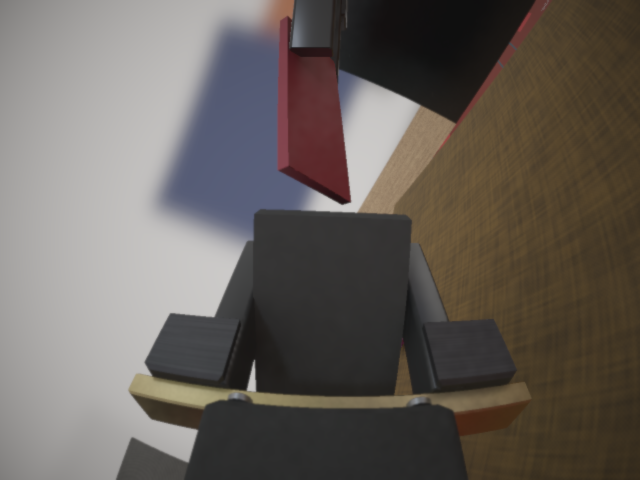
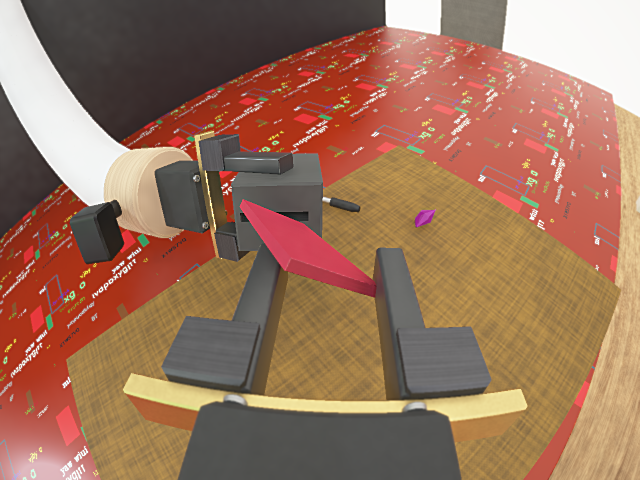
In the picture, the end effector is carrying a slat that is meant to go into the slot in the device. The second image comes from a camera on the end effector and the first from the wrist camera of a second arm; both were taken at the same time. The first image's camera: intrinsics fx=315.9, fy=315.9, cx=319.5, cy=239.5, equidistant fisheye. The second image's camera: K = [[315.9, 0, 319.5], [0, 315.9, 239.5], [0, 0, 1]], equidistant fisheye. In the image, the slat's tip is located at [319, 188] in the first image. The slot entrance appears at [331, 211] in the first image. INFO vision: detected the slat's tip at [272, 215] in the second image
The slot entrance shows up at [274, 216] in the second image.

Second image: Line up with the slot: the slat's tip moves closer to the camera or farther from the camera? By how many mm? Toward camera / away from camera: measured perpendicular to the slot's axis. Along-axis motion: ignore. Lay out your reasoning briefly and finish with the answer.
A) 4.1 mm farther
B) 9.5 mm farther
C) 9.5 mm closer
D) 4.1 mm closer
The second image: leading end at [272, 215], slot at [274, 216]
The first image: leading end at [319, 188], slot at [331, 211]
Let g be the gap along the axis, d the offset away from the second image's camera, and s the offset to the right in the second image
s ≈ -1.0 mm
In the second image it looks -0.6 mm out along the axis: 0.42 g + 0.91 d + 0.01 s = -0.6
In the first image it looks 7.5 mm out along the axis: 1.0 g = 7.5
Solving: g = 7.5 mm, d = -4.1 mm
Final answer: A

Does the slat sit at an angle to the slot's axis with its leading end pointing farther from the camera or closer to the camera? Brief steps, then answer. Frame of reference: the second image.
Leading end at [272, 215]
50 mm back along its center line: [307, 249]
If it were straight, that would be at [261, 269]
The difference has a component of 23.2 px closer to the camera
At about 2.23 px/mm, that's 23.2 / 2.23 = 10.4 mm
Its rear end leans asin(10.4 / 50) = 12° that way, so its leading end points farther from the camera
Final answer: farther

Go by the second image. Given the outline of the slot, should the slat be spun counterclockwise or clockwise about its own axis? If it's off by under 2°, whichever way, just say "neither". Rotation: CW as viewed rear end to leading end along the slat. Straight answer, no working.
counterclockwise

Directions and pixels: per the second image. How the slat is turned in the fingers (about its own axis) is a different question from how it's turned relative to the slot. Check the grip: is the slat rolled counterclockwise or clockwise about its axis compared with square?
clockwise

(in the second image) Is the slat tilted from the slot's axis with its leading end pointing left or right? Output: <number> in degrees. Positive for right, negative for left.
-18

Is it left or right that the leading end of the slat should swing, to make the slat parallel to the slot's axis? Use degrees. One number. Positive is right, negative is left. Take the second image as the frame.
18
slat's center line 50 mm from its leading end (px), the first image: [311, 80]
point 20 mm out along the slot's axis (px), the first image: [333, 151]
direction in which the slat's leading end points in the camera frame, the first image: [0.06, 0.96, -0.28]
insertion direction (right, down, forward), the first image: [-0.04, 1.00, 0.09]
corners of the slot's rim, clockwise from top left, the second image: [239, 212], [308, 211], [308, 221], [240, 222]
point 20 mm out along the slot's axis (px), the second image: [270, 233]
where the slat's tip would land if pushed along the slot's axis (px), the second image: [273, 209]
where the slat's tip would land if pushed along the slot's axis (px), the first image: [318, 211]

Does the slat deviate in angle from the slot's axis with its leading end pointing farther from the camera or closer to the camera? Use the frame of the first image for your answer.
closer

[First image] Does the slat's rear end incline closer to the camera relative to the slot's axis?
no
